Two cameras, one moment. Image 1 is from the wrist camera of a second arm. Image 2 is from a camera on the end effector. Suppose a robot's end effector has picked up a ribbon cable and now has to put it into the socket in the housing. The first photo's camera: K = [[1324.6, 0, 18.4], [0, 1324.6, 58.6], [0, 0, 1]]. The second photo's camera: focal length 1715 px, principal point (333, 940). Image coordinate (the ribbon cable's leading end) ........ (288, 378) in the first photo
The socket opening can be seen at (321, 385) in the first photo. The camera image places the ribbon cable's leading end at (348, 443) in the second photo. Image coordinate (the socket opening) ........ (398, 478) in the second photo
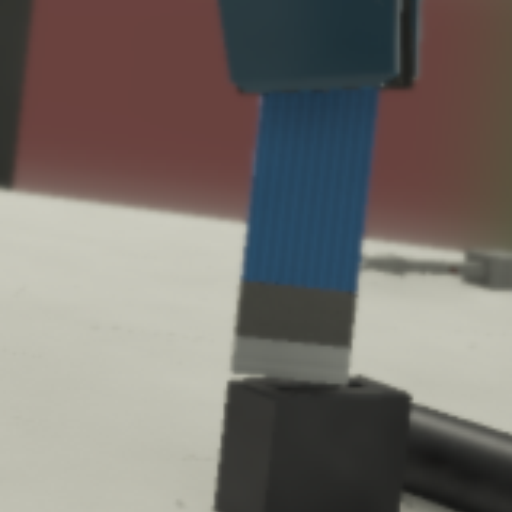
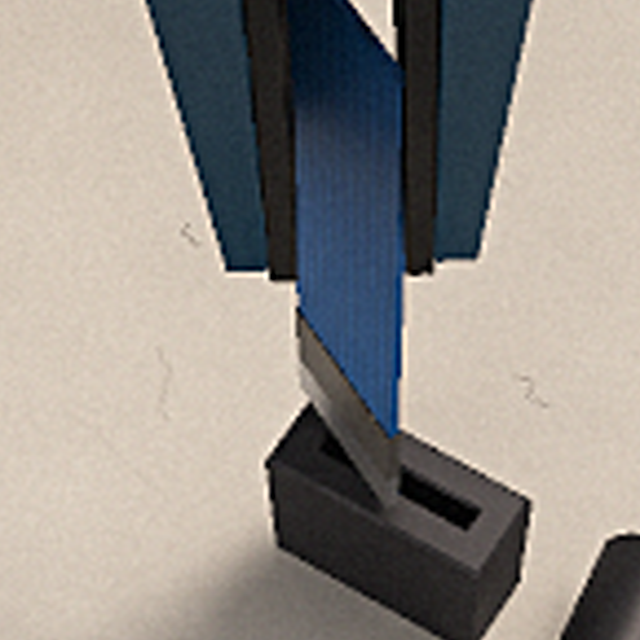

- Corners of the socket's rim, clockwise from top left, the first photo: (268, 384), (360, 381), (372, 386), (279, 389)
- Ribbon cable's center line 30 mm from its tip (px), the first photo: (319, 101)
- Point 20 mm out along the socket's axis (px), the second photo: (399, 324)
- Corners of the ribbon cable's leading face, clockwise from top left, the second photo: (299, 385), (311, 379), (397, 502), (386, 508)
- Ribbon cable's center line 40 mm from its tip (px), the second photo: (343, 58)
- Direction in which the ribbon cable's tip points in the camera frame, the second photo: [0.01, 0.25, 0.97]
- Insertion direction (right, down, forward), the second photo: [0.03, 0.25, 0.97]
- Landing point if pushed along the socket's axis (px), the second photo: (348, 449)
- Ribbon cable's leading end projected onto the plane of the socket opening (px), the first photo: (287, 386)
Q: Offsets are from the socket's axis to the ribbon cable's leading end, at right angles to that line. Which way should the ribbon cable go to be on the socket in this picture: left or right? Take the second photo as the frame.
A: right
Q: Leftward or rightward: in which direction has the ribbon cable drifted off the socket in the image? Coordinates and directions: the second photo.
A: Leftward
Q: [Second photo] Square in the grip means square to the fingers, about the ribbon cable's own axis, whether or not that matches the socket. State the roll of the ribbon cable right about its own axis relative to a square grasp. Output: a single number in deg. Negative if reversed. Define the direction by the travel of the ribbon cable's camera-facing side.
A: 30
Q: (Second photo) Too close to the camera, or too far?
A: Too far.
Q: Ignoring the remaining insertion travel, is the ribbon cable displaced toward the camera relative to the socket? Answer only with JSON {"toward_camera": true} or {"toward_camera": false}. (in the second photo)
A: {"toward_camera": false}
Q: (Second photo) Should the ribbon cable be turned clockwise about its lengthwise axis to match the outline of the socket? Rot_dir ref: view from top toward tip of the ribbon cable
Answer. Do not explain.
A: No
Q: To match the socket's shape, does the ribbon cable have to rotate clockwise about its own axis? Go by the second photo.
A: No
